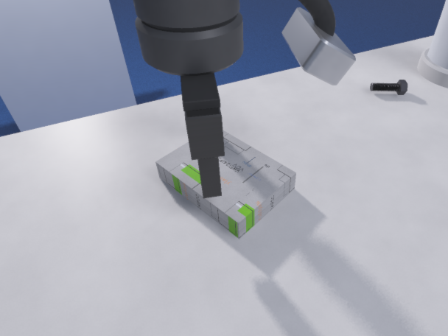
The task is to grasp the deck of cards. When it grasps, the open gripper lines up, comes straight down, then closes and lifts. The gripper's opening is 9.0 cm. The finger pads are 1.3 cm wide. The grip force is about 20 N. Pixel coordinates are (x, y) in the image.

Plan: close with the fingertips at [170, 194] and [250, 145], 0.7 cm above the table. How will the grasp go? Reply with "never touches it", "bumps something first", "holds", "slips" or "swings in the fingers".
holds
